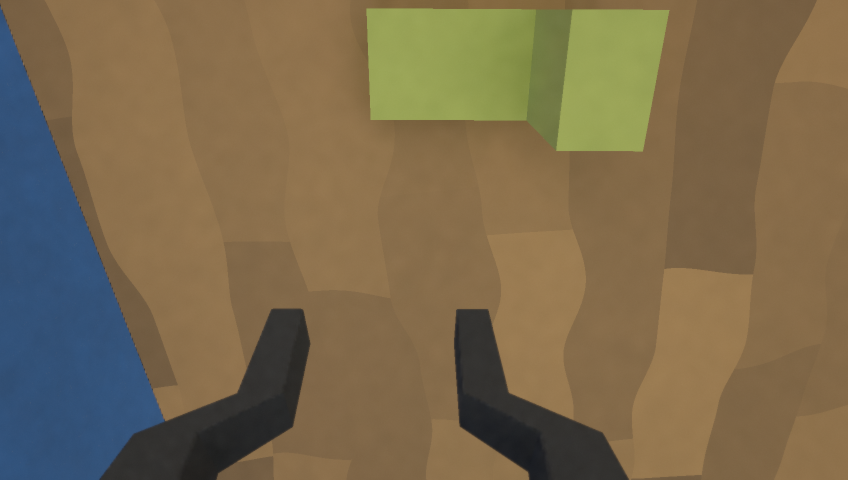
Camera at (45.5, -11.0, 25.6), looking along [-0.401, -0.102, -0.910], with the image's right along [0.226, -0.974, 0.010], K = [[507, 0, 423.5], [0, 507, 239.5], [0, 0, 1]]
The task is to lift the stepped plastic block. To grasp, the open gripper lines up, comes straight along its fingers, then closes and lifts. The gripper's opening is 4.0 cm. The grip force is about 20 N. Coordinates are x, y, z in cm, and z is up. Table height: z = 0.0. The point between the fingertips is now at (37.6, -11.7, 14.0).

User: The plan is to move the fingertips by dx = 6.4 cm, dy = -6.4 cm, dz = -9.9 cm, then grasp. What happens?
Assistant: It's held firmly, and lifts cleanly.

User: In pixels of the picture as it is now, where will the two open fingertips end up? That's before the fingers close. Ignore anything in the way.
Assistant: (532, 91) and (629, 92)
